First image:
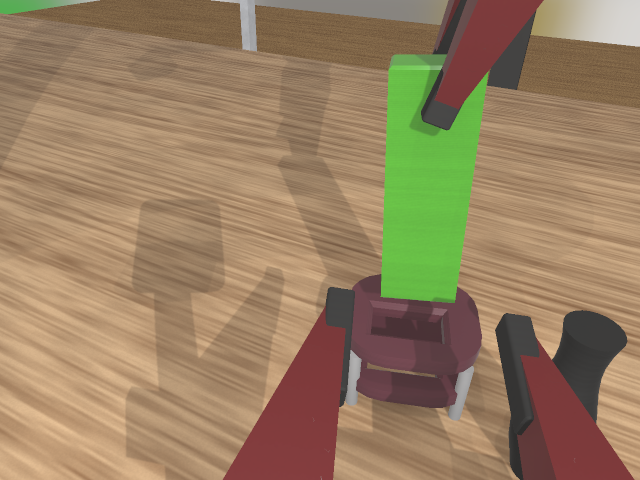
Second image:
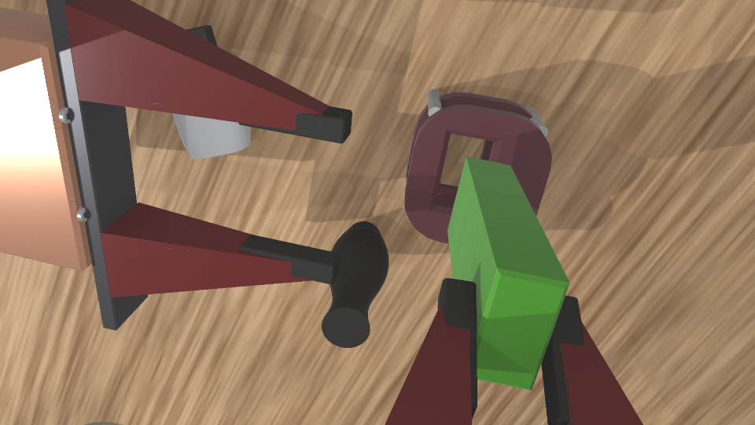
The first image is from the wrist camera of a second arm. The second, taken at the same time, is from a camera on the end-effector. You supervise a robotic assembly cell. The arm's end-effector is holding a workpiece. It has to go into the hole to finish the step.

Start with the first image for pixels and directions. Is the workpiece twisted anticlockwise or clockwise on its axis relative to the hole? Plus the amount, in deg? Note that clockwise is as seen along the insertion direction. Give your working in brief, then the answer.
Across its tip, its midline runs from [384, 286] to [451, 291]
Matched to the hole, that would run from [384, 286] to [450, 291]
So it's rolled about 2° clockwise
Answer: Clockwise, 2°
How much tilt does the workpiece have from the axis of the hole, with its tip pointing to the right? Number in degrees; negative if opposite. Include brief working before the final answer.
Tip at [417, 289]
50 mm back along its center line: [427, 173]
If it were straight, that would be at [437, 174]
The difference has a component of 9.6 px to the left
At about 3.03 px/mm, that's 9.6 / 3.03 = 3.2 mm
Its rear end leans asin(3.2 / 50) = 4° that way, so its tip points to the right
Answer: 4
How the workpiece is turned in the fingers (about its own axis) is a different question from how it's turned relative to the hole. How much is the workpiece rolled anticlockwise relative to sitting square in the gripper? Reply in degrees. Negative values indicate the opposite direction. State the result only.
-4
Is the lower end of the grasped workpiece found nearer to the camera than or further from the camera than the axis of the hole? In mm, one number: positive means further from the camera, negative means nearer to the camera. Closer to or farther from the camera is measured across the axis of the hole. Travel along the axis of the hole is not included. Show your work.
The first image: tip at [417, 289], hole at [408, 321]
The second image: tip at [477, 197], hole at [464, 176]
Let g be the gap along the axis, d the offset away from the first image's camera, and s the offset to the right in the first image
s ≈ 1.4 mm
In the first image it looks 13.1 mm out along the axis: 0.74 g + 0.67 d = 13.1
In the second image it looks 3.2 mm across the axis (right is positive): 0.88 d - 0.47 s = 3.2
Solving: g = 13.7 mm, d = 4.4 mm
Answer: 4.4
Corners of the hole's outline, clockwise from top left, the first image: [373, 303], [443, 312], [445, 340], [371, 331]
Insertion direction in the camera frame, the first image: [-0.02, 0.83, 0.56]
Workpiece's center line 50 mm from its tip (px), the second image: [494, 259]
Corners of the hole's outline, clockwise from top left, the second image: [450, 135], [496, 143], [477, 214], [434, 207]
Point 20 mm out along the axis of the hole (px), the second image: [468, 197]
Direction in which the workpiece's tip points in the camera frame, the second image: [0.07, -0.36, 0.93]
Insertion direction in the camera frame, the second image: [0.07, -0.42, 0.91]
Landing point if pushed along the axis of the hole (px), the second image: [474, 182]
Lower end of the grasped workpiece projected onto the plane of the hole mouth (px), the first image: [412, 314]
